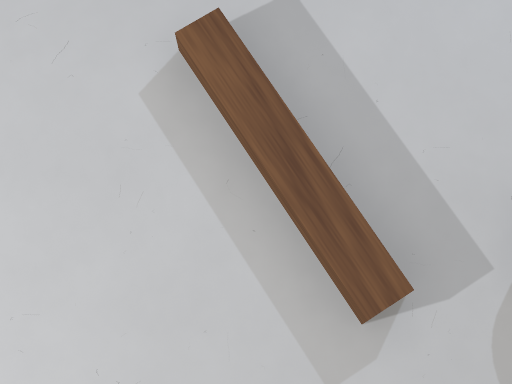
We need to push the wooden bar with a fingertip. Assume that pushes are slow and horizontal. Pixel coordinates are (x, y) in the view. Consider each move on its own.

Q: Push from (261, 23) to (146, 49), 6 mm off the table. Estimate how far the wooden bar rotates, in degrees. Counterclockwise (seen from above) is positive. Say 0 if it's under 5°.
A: 19

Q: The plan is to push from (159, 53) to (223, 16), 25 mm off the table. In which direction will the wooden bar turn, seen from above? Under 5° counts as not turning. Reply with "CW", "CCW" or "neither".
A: CW

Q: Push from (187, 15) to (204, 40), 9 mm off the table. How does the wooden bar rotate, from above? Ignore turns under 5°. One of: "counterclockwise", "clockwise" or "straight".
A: straight
